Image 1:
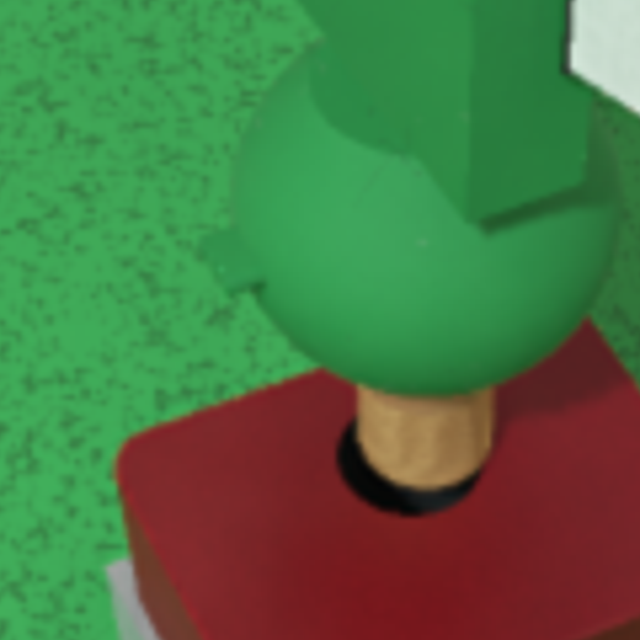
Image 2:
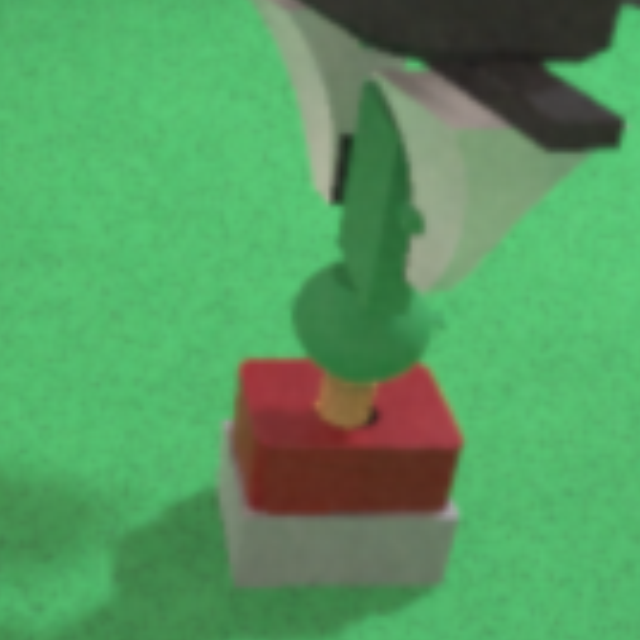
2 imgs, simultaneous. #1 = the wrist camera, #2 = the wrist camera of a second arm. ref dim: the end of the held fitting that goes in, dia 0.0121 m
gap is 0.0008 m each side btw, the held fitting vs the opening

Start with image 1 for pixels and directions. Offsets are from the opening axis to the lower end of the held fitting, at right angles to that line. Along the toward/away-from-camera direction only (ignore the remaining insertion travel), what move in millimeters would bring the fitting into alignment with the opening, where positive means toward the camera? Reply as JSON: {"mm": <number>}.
{"mm": 1.6}
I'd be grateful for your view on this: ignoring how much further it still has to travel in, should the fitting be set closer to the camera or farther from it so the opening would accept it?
closer
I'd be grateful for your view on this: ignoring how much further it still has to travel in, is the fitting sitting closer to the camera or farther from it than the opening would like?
farther
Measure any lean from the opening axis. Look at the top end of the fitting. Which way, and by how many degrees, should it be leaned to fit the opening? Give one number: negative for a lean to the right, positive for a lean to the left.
-3°
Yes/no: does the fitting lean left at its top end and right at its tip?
yes
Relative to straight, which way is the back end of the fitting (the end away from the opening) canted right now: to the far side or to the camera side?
Far side
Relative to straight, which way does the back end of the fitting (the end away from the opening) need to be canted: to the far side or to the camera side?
Camera side
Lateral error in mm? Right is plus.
1.4 mm
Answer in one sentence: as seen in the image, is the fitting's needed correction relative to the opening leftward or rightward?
Its needed correction is leftward.
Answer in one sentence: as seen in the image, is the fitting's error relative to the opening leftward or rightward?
Its error is rightward.
